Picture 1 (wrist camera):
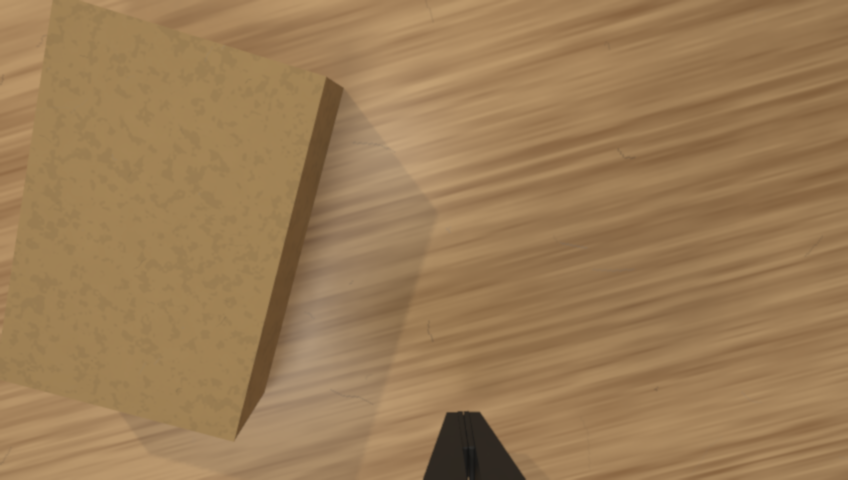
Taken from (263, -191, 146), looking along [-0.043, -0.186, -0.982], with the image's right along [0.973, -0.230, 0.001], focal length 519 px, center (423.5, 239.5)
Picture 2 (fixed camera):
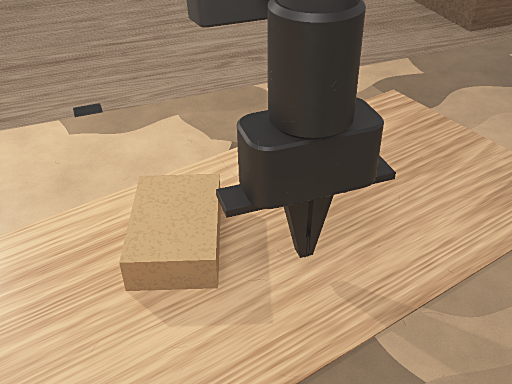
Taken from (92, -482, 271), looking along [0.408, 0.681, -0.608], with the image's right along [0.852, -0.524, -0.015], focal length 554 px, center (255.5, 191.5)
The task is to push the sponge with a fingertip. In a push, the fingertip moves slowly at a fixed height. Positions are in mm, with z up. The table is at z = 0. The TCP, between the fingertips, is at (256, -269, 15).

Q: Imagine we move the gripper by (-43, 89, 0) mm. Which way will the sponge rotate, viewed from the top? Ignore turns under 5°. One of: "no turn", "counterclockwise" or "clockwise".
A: counterclockwise
